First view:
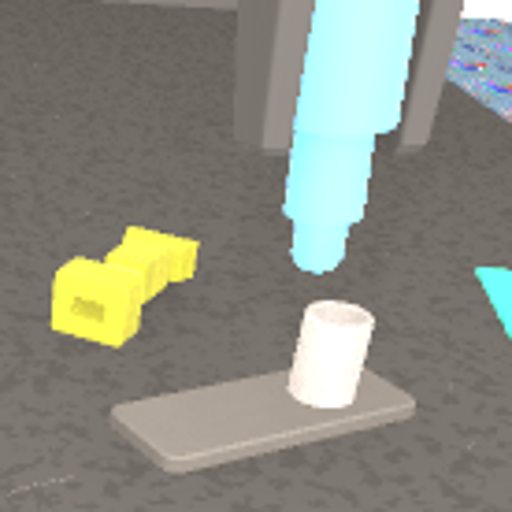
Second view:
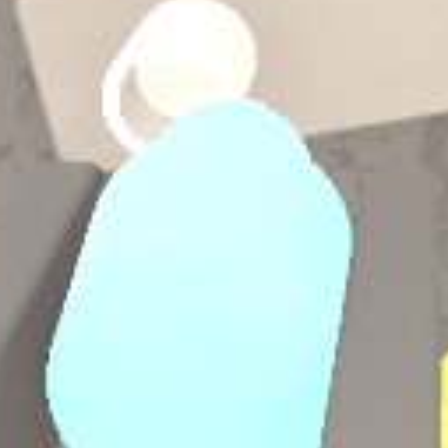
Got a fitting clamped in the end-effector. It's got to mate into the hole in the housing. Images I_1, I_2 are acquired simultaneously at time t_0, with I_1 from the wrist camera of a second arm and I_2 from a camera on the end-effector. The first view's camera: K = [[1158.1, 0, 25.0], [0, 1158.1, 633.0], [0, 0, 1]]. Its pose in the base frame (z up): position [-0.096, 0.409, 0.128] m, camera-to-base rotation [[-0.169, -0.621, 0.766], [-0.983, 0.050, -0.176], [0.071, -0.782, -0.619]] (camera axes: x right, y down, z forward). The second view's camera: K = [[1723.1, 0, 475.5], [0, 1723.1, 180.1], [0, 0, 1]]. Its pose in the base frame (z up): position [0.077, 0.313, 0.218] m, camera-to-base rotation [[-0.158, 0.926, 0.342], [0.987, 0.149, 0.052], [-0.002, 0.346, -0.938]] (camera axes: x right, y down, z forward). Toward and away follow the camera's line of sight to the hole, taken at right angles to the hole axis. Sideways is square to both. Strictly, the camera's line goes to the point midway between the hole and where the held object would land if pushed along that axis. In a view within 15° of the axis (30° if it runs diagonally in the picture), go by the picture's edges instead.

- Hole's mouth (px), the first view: (340, 313)
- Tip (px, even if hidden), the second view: (236, 137)
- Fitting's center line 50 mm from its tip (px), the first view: (350, 14)
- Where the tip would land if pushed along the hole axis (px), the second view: (250, 104)
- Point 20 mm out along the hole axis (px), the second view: (136, 160)
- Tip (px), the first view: (315, 264)
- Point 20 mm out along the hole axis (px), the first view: (361, 227)
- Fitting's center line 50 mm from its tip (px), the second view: (209, 344)
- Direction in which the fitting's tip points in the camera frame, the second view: [-0.08, -0.37, 0.93]
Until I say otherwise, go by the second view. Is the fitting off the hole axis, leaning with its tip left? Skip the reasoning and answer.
Yes
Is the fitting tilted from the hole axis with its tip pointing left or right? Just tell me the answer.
Left
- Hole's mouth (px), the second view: (168, 103)
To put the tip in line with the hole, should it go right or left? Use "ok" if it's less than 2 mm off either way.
Left
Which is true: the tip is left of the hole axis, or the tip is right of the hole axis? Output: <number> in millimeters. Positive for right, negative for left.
8.6
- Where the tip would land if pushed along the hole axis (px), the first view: (303, 316)
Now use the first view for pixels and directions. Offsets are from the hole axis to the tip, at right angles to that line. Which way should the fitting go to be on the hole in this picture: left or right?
right
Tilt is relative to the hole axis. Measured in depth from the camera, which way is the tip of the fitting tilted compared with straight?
Away from the camera
